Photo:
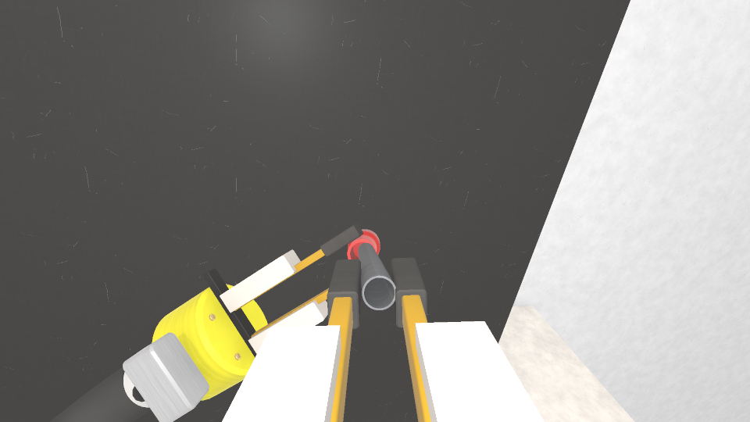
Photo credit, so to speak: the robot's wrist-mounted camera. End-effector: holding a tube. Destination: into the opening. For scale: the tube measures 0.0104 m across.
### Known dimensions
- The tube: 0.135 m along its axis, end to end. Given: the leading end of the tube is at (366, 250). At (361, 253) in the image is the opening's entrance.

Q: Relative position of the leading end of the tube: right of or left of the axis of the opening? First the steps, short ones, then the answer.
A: Tip at (366, 250), opening at (361, 253)
Gap along the axis ≈ 0.5 mm
Pushed straight in, it lands at (366, 250)
Its miss has a component of 4.3 px right
Scale that way ≈ 1.53 px/mm
Offset = 4.3 / 1.53 = 2.8 mm
Answer: right
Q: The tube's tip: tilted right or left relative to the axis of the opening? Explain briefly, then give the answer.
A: Tip at (366, 250)
50 mm back along its center line: (368, 259)
If it were straight, that would be at (363, 262)
The difference has a component of 5.9 px right
At about 1.91 px/mm, that's 5.9 / 1.91 = 3.1 mm
Its tail end leans asin(3.1 / 50) = 4° that way, so its tip points left
Answer: left
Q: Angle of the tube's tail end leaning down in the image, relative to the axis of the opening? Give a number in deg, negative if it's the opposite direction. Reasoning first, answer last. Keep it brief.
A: Tip at (366, 250)
50 mm back along its center line: (368, 259)
If it were straight, that would be at (363, 262)
The difference has a component of 2.9 px up in the image
At about 1.91 px/mm, that's 2.9 / 1.91 = 1.5 mm
Its tail end leans asin(1.5 / 50) = 2° that way, so its tip points down in the image
Answer: -2
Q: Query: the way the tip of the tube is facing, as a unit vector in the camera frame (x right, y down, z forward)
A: [-0.05, 0.01, 1.00]
